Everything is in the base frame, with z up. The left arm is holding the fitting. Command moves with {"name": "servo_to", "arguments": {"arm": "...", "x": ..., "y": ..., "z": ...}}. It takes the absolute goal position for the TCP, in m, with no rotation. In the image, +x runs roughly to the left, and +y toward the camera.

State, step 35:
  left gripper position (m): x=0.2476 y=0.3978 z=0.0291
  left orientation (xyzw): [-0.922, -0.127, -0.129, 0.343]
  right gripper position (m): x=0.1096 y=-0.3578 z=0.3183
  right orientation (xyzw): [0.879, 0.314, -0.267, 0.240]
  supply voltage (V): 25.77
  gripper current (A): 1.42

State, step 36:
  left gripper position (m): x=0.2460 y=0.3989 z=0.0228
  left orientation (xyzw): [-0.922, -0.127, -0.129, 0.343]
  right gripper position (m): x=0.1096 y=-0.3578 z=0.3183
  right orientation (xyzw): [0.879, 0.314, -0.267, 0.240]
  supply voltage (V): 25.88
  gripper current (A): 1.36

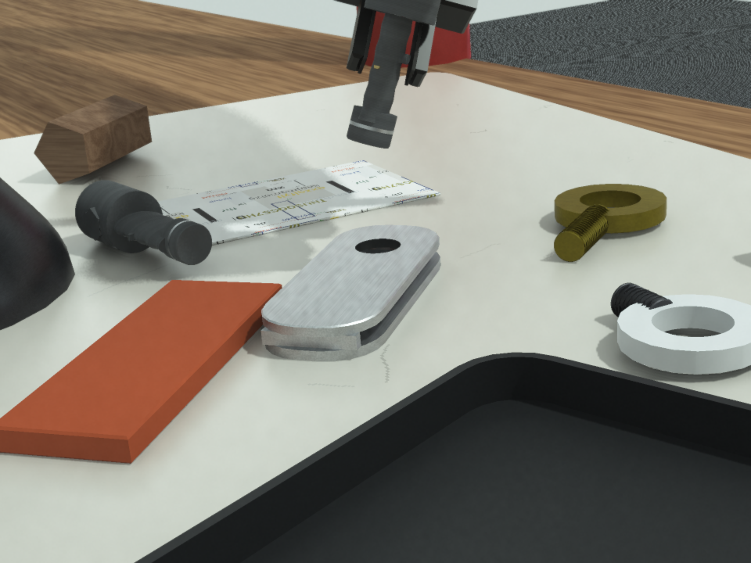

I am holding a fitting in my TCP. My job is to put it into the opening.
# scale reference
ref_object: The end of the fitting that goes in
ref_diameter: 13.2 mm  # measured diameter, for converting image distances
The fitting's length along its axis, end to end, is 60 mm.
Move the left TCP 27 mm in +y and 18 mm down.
{"name": "servo_to", "arguments": {"arm": "left", "x": 0.2460, "y": 0.4259, "z": 0.0048}}
